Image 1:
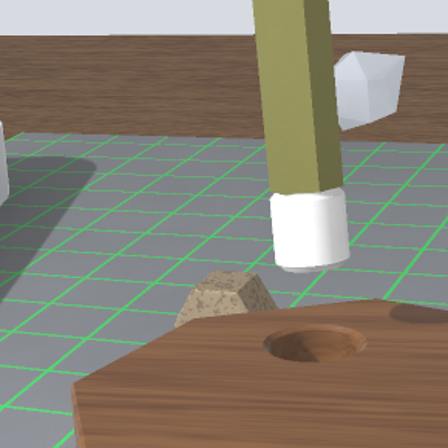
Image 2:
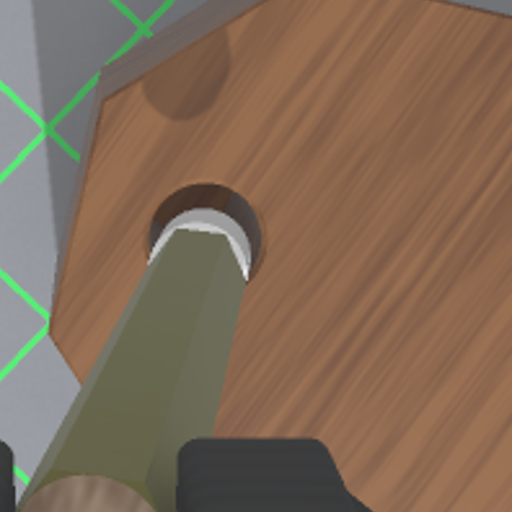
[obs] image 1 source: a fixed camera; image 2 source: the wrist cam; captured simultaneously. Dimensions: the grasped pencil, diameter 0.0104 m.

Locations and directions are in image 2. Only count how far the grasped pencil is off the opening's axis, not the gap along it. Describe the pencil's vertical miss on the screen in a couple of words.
Too far up

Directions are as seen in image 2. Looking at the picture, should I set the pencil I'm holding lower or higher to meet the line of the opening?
lower

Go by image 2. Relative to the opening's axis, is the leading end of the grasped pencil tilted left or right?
right

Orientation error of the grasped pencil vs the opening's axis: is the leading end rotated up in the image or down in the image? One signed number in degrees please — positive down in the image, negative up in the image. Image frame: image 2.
1

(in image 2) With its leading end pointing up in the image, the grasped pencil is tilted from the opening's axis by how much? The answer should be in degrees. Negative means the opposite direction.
-1

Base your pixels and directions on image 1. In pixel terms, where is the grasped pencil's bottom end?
[313, 266]

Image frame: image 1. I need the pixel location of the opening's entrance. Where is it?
[314, 342]

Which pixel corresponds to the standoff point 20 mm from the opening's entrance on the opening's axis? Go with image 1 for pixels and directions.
[310, 208]

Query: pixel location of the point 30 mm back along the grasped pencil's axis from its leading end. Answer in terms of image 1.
[294, 51]

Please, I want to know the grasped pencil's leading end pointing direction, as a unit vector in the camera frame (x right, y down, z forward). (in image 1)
[0.11, 0.97, 0.21]

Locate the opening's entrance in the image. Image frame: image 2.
[205, 240]

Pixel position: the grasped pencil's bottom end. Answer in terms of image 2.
[204, 253]

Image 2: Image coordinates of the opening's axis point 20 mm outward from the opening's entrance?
[218, 275]

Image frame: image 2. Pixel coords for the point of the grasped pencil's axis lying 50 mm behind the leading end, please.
[159, 370]

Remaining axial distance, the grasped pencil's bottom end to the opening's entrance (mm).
11 mm

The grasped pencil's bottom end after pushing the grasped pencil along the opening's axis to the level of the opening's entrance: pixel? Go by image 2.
[197, 234]

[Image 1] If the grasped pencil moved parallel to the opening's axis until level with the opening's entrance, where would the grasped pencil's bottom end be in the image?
[315, 339]
